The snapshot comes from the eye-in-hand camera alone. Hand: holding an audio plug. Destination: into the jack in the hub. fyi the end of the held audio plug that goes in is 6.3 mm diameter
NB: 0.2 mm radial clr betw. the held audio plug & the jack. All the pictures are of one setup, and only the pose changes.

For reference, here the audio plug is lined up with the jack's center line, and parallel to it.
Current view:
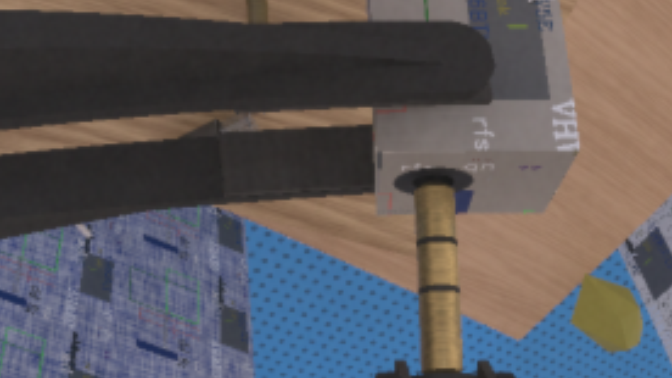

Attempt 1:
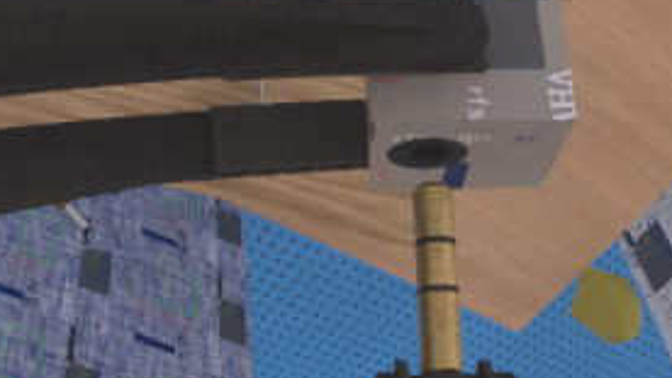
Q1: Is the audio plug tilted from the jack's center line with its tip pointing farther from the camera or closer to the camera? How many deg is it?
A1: 0.0°
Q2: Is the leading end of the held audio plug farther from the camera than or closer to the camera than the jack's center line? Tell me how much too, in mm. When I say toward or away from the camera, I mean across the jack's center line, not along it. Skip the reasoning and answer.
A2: Farther, 3.7 mm
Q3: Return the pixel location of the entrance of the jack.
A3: (427, 153)
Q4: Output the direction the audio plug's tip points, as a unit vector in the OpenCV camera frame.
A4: [-0.01, -0.98, 0.17]

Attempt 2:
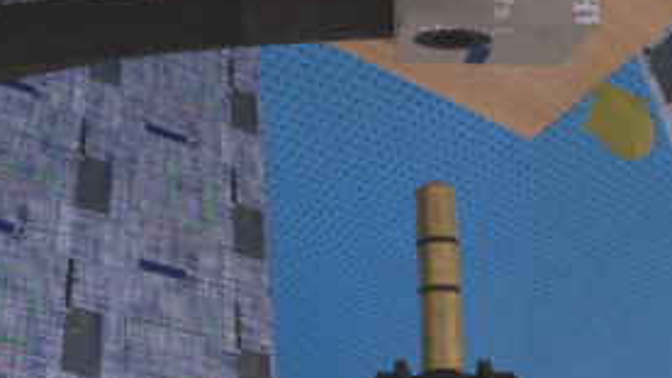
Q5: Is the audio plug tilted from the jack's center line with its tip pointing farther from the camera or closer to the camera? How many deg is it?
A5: Farther, 14.2°
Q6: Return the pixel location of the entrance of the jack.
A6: (452, 39)
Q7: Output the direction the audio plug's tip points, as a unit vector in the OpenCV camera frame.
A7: [0.00, -0.98, 0.18]

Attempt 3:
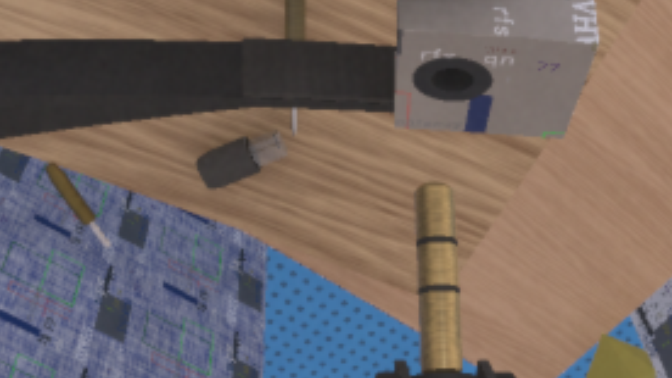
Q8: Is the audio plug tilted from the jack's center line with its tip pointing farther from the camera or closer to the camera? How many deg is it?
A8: Closer, 6.5°
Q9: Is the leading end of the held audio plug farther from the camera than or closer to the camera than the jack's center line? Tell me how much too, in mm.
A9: Farther, 7.3 mm
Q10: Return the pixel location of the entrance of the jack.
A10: (452, 79)
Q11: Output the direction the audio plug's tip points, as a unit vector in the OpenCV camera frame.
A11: [0.00, -0.98, 0.18]

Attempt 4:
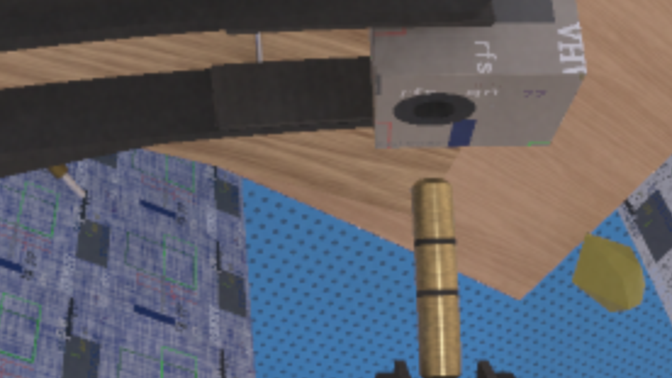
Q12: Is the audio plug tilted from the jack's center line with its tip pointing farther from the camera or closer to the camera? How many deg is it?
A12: Closer, 7.7°
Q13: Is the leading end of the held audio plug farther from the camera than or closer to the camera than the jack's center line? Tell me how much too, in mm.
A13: Farther, 3.1 mm
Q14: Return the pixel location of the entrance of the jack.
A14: (434, 109)
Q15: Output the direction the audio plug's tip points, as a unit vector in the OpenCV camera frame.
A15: [-0.04, -1.00, 0.01]

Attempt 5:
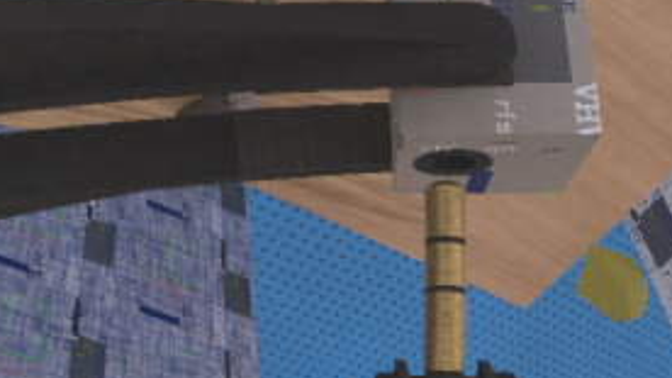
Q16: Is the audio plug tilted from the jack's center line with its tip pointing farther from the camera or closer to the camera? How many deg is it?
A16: Farther, 0.7°
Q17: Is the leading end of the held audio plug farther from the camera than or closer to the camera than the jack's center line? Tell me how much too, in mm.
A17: Farther, 0.7 mm
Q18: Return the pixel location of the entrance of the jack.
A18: (453, 163)
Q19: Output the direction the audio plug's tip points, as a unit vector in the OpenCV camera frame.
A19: [0.04, -0.99, 0.14]

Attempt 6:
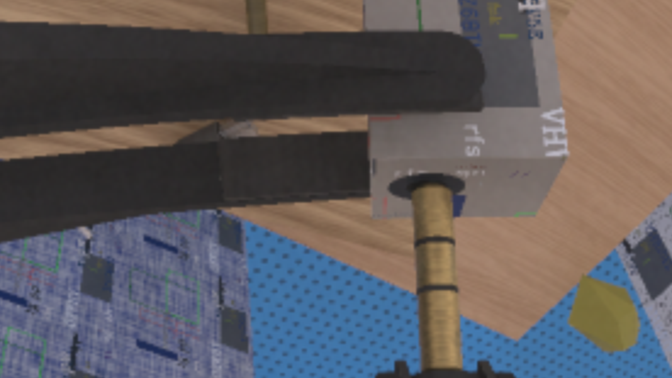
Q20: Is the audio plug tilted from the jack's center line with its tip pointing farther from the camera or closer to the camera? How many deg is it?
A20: Farther, 2.0°
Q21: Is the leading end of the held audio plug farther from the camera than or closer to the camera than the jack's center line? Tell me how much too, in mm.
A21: Closer, 2.9 mm
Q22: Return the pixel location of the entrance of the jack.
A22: (426, 187)
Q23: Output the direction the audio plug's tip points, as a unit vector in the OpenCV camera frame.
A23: [0.00, -0.98, 0.21]
